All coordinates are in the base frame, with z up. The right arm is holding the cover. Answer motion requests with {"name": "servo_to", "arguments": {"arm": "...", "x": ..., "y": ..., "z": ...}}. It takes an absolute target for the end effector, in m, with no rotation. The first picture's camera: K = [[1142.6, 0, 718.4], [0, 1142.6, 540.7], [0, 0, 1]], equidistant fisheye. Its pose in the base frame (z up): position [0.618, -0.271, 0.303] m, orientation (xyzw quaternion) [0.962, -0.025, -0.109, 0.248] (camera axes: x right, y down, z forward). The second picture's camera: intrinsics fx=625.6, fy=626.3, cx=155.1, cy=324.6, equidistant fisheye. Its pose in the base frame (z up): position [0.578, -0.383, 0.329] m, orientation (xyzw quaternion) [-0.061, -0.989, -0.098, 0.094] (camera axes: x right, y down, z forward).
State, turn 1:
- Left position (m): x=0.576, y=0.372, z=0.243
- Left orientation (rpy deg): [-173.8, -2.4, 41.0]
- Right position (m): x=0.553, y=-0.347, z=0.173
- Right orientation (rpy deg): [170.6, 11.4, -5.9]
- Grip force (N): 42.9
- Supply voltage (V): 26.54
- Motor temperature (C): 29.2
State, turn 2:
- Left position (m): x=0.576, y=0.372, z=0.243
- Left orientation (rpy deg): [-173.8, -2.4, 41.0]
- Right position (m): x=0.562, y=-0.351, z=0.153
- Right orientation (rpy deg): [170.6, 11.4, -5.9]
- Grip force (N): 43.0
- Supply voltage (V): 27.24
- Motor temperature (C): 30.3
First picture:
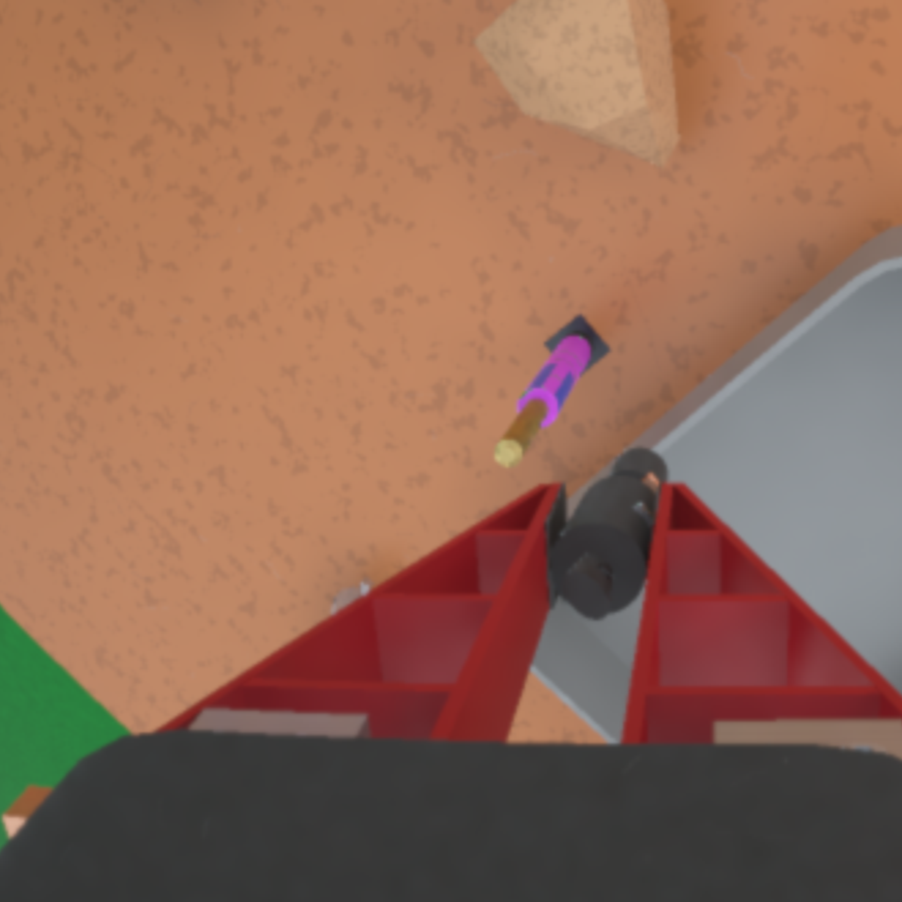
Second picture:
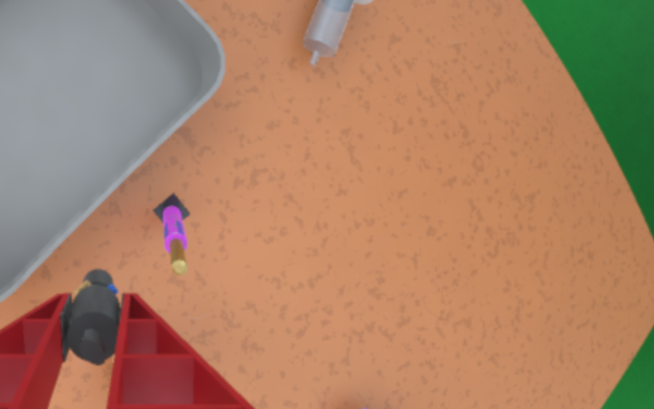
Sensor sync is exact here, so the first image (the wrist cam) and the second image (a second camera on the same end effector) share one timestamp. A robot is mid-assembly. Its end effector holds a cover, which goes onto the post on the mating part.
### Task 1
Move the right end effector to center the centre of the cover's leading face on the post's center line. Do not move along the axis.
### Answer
{"name": "servo_to", "arguments": {"arm": "right", "x": 0.535, "y": -0.349, "z": 0.159}}
